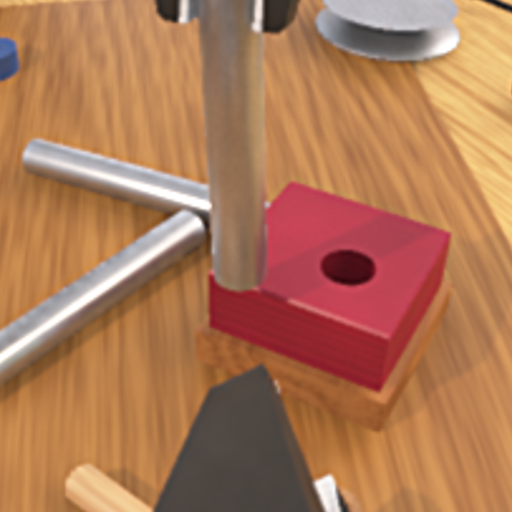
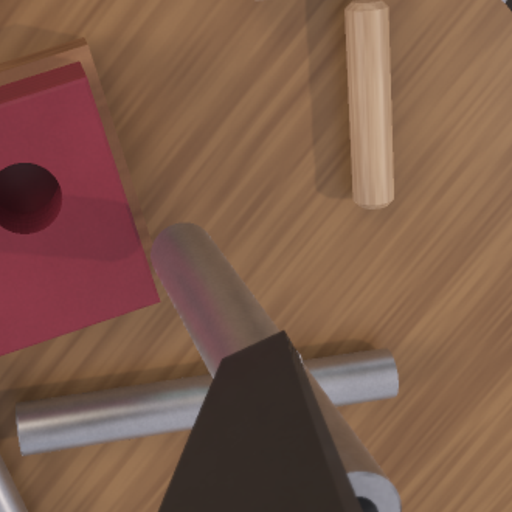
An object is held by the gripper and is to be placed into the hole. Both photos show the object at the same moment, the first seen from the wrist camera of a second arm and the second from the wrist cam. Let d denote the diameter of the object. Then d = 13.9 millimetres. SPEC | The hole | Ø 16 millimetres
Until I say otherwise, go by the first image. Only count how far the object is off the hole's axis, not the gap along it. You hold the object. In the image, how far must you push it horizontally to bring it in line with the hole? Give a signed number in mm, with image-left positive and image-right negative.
-28.9 mm
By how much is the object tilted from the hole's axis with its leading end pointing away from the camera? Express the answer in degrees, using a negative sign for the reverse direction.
2
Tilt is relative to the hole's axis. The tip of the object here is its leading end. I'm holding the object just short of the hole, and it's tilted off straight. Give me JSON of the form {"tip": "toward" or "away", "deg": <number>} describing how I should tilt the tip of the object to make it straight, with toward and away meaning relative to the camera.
{"tip": "toward", "deg": 2}
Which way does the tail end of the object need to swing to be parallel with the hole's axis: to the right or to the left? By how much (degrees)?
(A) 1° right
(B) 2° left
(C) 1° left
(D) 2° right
D
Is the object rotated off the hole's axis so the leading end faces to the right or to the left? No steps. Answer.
right
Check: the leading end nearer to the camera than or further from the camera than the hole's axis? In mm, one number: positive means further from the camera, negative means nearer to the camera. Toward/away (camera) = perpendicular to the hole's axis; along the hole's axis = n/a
-18.3
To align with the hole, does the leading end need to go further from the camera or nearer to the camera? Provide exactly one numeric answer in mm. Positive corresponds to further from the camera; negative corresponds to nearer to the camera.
18.3
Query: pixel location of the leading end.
[240, 272]
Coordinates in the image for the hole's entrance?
[348, 267]
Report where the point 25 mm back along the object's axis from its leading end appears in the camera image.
[237, 195]
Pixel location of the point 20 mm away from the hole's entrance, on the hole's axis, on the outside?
[354, 209]
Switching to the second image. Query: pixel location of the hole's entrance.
[24, 198]
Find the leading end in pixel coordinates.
[182, 253]
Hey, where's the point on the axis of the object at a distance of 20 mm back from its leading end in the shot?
[203, 287]
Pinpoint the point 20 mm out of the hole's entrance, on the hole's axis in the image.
[27, 227]
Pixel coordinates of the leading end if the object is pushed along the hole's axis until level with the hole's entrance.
[174, 237]
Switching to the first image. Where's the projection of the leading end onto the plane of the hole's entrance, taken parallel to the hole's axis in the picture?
[240, 303]
